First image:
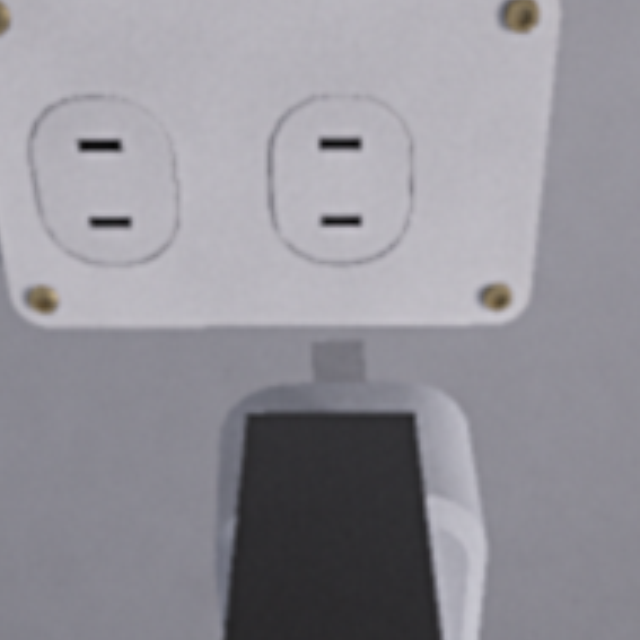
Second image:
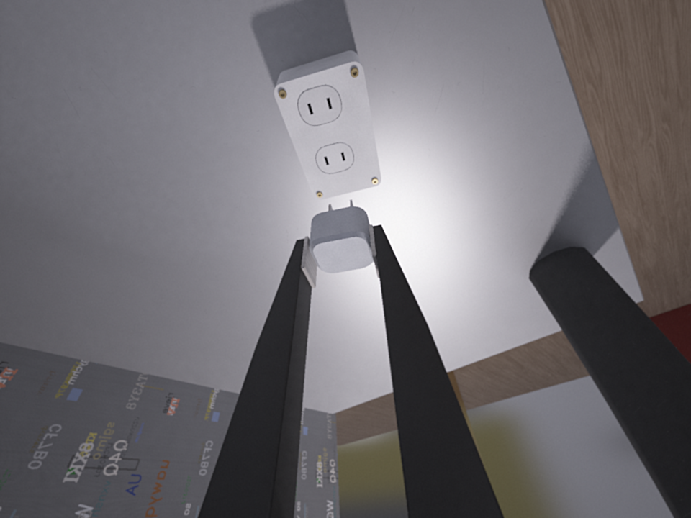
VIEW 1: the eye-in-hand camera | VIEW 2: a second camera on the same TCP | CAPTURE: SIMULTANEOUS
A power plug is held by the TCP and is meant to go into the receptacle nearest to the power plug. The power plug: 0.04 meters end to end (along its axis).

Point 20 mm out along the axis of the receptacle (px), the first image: (341, 245)
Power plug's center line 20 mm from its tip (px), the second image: (342, 228)
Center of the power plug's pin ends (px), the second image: (341, 205)
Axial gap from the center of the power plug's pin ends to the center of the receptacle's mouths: 59.7 mm
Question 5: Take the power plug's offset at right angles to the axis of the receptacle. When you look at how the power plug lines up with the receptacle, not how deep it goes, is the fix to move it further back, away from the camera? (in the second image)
Yes
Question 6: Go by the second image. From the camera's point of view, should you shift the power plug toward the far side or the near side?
The far side
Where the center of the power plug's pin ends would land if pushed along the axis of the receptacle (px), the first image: (335, 171)
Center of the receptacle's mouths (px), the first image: (340, 183)
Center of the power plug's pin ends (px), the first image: (337, 387)
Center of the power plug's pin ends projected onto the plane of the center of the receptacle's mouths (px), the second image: (337, 157)
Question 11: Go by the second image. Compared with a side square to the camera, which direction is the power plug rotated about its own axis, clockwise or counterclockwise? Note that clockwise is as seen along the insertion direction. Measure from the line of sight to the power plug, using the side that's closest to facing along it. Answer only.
Counterclockwise
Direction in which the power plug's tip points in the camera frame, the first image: [-0.04, -0.73, 0.68]
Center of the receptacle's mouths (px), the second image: (334, 158)
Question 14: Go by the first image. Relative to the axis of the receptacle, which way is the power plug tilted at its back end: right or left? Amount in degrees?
2° right
